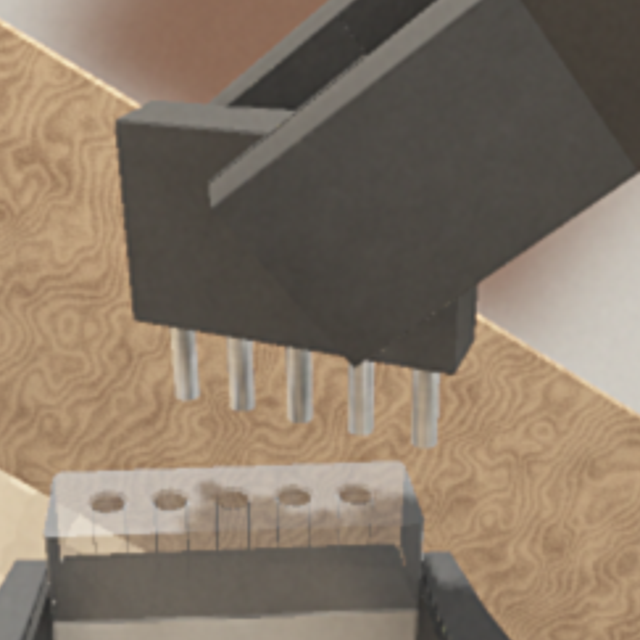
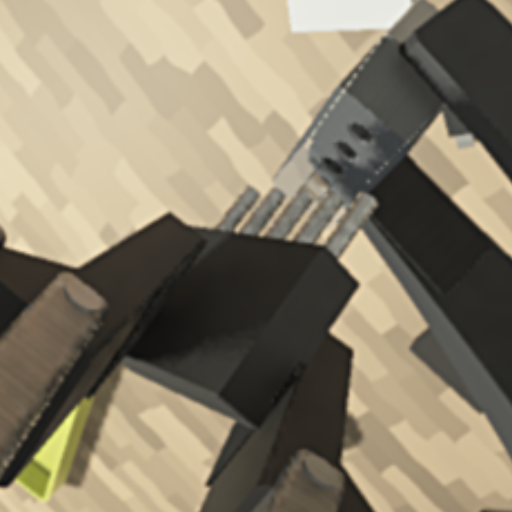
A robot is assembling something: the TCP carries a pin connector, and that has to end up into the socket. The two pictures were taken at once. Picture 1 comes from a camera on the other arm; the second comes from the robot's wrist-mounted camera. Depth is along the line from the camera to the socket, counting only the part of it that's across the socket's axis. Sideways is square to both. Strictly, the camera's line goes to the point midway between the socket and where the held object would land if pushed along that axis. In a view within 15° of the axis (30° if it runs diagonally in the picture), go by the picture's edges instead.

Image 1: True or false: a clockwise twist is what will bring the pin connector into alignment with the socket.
False
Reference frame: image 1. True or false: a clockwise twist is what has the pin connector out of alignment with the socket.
True
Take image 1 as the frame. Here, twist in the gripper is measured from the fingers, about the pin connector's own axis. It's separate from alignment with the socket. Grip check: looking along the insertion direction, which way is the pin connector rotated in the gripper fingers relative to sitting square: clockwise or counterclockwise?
Clockwise
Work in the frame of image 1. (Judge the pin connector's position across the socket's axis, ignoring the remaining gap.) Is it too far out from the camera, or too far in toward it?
Too far out from the camera, 1 mm.
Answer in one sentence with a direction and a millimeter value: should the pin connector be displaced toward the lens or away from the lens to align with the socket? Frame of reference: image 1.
It should be displaced 1 mm toward the lens.
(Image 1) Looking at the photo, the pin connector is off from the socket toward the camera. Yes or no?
No
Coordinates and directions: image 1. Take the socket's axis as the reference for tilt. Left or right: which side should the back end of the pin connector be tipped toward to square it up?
Right
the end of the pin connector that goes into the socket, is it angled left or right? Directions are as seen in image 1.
right
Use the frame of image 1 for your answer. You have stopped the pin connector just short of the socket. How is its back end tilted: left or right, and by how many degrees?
Left, 2.1°
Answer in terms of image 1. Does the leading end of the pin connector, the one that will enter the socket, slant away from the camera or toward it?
away
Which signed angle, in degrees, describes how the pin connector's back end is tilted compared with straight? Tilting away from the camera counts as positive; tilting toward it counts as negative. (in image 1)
-2.9°
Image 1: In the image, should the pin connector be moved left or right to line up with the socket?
Left
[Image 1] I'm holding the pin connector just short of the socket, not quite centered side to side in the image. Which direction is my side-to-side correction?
Leftward.
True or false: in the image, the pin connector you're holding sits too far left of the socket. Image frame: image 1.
False
